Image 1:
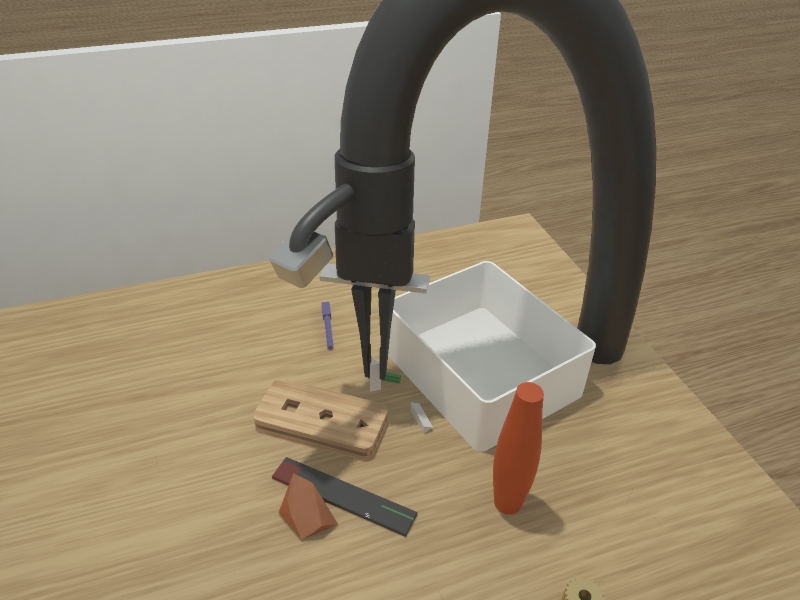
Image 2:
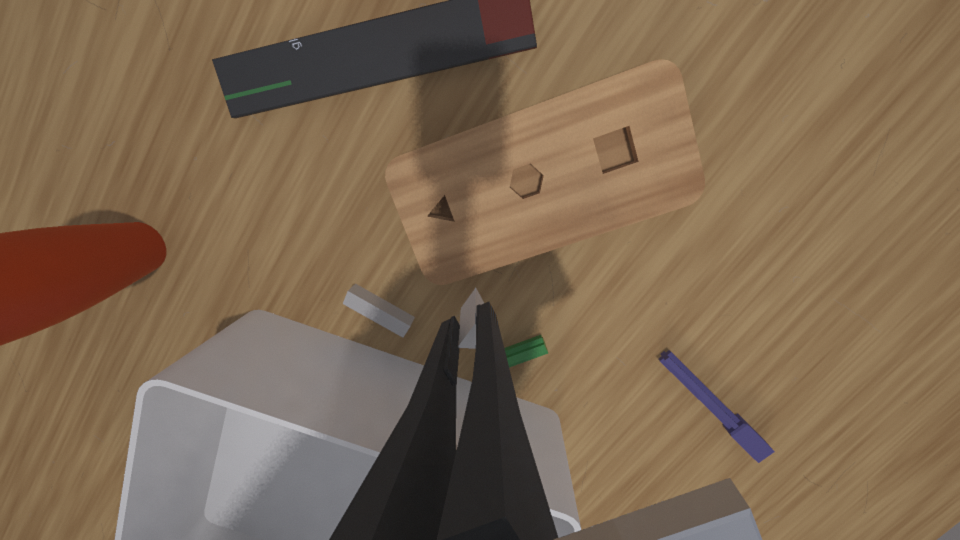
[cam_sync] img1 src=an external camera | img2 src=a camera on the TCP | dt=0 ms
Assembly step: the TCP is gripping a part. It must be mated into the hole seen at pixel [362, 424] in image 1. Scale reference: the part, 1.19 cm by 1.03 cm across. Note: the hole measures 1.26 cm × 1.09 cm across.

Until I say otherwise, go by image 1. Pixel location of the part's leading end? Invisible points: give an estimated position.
(374, 388)

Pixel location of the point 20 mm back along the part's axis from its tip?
(374, 373)

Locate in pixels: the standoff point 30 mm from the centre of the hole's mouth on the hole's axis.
(361, 403)

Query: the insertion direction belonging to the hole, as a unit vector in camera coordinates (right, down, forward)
[-0.02, 0.77, 0.63]

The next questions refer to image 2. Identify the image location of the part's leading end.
(474, 301)

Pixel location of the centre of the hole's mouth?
(442, 211)

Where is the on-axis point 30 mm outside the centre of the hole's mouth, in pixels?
(431, 223)

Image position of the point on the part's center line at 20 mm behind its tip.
(474, 322)

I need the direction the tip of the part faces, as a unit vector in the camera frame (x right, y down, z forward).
[0.00, -0.34, 0.94]

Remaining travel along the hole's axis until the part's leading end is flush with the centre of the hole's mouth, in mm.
9.7 mm

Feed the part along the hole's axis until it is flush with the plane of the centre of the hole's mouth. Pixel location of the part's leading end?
(476, 294)

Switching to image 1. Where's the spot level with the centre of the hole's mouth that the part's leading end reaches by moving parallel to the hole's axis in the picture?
(374, 394)

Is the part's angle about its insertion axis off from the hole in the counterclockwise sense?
Yes.

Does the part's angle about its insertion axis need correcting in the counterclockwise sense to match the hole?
No.

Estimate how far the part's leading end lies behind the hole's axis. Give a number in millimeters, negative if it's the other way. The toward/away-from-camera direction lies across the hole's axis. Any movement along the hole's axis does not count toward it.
38.9

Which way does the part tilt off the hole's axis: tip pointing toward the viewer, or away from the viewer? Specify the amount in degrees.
5° toward

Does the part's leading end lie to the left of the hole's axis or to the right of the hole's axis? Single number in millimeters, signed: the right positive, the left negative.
13.3

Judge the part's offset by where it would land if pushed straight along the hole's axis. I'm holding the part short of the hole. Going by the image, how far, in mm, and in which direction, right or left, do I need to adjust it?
13.3 mm, left
